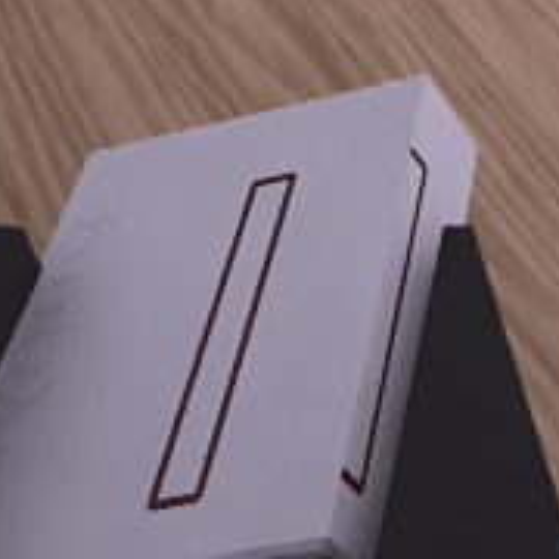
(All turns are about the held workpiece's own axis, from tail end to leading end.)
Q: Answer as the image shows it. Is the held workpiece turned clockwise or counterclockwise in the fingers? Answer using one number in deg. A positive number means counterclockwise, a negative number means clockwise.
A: 18.6

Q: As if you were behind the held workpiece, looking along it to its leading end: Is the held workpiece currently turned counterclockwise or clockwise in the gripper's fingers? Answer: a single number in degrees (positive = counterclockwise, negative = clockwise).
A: 18.6

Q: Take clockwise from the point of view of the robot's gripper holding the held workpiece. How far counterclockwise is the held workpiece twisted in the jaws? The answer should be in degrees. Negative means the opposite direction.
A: 18.6

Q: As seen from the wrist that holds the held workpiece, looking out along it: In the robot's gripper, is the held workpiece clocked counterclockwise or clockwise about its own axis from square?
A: Counterclockwise
